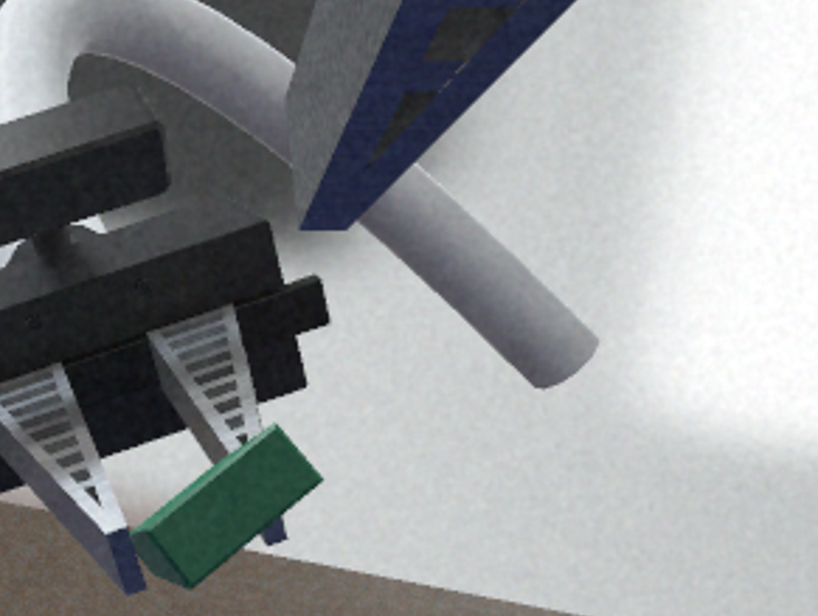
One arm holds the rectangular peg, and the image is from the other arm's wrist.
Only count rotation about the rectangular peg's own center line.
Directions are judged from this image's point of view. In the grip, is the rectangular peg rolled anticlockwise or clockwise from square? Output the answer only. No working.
Anticlockwise
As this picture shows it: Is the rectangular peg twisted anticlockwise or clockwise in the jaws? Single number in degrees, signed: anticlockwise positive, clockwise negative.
19
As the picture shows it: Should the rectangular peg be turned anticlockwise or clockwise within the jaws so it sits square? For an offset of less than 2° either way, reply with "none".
Clockwise
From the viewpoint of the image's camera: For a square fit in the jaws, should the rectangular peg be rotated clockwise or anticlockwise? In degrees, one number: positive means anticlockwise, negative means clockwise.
-19
